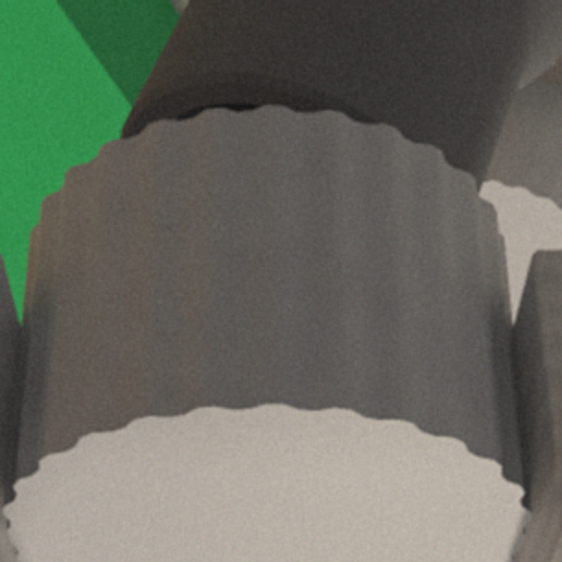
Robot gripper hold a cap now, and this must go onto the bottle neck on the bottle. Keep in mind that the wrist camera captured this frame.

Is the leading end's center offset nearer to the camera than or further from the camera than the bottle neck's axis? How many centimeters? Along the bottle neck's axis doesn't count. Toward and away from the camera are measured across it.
0.34 cm nearer
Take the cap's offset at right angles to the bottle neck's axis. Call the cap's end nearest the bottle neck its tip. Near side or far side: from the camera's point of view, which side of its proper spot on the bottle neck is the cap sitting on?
Near side
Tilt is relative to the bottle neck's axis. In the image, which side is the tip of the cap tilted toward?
Left
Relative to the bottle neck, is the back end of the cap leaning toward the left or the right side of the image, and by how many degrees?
Toward the right side, 19 degrees
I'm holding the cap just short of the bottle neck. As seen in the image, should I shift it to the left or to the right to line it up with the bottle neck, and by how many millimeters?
To the left, 0.6 mm
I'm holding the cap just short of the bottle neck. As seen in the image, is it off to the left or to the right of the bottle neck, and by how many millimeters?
To the right, 0.6 mm
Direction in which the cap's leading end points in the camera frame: [0.00, -0.87, 0.49]
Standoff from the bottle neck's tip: 0.70 cm
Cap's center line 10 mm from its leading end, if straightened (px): (211, 395)
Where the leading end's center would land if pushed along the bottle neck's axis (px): (302, 187)
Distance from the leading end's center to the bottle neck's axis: 0.35 cm
